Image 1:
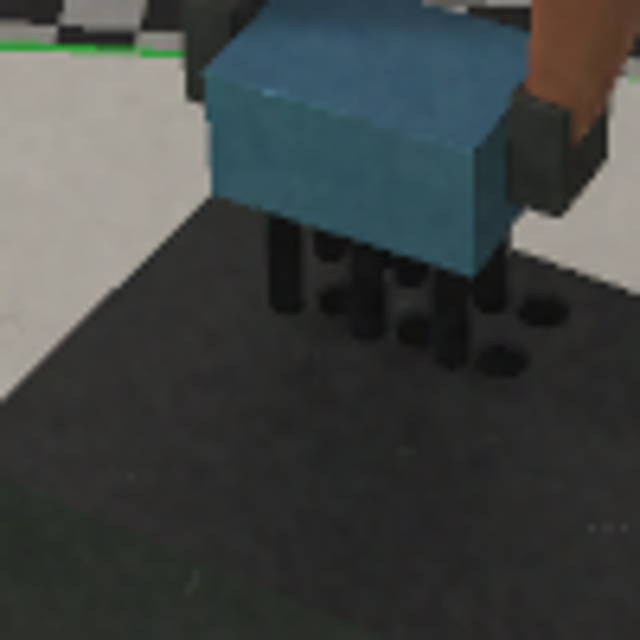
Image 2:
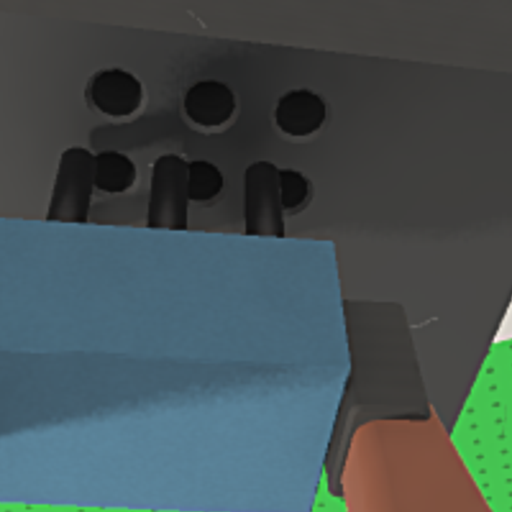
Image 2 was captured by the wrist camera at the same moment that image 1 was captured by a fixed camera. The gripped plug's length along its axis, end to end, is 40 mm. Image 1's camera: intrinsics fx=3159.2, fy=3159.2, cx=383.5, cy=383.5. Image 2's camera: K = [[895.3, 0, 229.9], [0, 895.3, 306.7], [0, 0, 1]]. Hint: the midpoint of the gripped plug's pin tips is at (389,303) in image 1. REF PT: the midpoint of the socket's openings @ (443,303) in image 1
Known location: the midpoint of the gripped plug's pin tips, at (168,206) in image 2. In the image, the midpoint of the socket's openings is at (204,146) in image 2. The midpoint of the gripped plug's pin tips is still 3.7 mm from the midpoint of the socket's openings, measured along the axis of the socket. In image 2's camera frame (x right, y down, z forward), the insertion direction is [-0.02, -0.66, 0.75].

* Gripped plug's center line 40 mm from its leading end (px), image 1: (384,56)
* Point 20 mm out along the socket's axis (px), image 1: (447,183)
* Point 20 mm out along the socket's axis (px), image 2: (204,236)
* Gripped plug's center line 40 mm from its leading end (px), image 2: (151,440)
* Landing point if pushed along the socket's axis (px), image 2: (169,191)
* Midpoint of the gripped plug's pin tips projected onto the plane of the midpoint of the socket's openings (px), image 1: (389,325)

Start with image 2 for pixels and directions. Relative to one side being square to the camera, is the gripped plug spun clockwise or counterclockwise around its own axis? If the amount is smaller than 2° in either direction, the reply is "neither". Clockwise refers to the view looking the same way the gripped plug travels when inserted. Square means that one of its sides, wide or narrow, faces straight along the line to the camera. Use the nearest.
neither

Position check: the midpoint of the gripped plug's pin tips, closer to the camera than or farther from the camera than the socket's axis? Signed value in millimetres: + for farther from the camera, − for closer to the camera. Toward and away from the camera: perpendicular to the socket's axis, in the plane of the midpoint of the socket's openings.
7.2

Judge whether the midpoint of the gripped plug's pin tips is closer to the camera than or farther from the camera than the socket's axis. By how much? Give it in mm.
Farther, 7.2 mm

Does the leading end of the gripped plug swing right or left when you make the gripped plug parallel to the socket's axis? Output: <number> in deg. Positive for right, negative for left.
-1.0

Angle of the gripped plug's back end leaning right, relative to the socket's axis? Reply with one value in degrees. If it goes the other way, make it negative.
-1.0

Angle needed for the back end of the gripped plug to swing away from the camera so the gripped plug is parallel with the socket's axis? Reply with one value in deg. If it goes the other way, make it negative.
-2.1

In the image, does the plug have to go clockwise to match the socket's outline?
Yes.

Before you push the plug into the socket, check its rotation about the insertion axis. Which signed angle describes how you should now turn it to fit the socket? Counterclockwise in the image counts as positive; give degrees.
-2.5°

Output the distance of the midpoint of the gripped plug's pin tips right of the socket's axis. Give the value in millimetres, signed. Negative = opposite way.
-4.6

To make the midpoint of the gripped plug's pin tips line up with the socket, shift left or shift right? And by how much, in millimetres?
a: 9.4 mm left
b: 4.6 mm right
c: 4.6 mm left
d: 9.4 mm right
b
